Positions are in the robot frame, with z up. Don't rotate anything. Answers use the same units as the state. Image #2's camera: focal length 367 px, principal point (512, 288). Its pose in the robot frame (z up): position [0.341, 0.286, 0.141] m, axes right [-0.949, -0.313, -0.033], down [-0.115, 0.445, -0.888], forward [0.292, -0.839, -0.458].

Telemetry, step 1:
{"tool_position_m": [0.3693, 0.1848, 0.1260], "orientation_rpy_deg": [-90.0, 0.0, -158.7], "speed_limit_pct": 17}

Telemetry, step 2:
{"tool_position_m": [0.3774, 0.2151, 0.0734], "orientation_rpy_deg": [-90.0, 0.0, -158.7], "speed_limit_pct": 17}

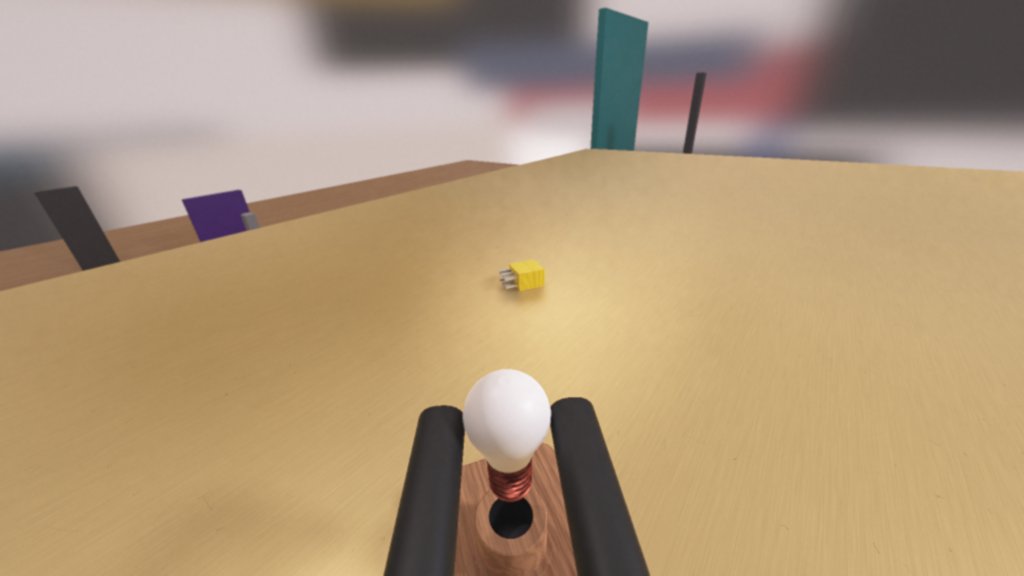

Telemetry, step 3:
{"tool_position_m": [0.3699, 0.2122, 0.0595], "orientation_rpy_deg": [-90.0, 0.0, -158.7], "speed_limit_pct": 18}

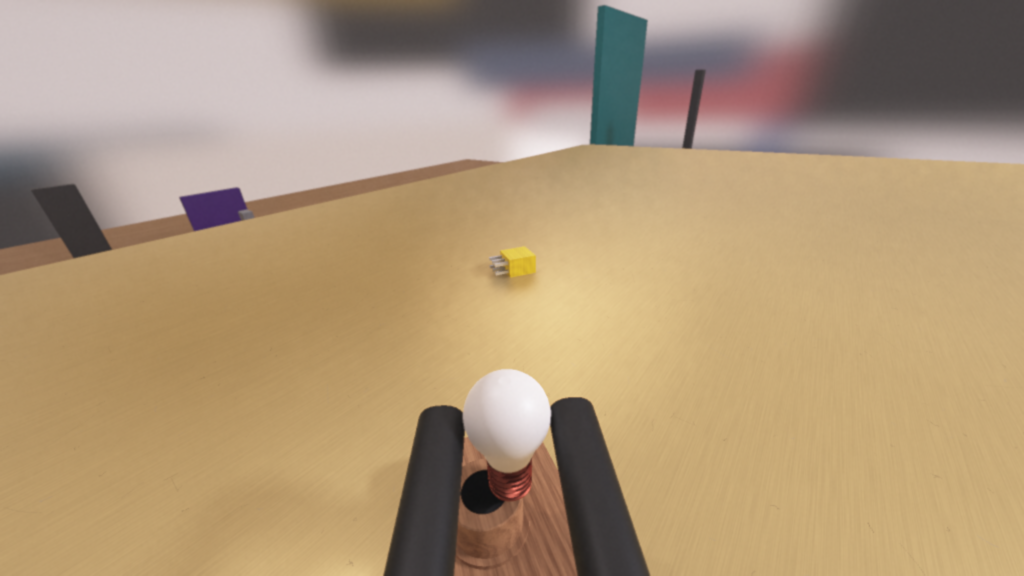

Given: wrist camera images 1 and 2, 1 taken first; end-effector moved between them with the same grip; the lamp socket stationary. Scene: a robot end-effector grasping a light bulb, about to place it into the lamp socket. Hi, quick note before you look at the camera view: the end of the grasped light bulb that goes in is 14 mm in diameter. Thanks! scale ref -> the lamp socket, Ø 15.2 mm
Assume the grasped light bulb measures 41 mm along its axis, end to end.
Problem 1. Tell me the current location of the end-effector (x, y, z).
[0.3699, 0.2122, 0.0595]

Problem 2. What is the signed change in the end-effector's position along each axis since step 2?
[-0.0075, -0.0029, -0.0139]

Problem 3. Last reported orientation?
[-90.0, 0.0, -158.7]
